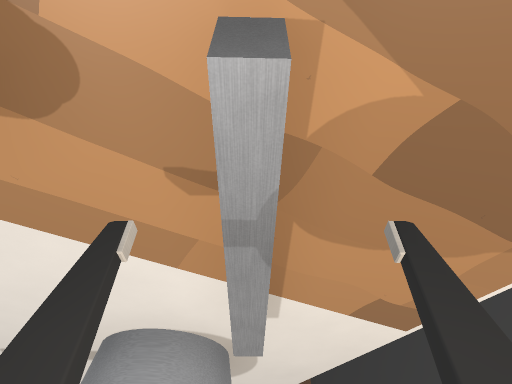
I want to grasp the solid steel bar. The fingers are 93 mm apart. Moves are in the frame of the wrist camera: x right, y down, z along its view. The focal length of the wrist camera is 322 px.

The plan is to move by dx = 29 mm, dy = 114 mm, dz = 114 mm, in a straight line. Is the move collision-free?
Yes.

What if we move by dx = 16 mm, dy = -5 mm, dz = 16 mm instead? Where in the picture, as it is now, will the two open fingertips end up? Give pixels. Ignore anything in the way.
(187, 209) and (408, 209)

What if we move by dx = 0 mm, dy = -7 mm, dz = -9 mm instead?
(126, 206) and (397, 206)
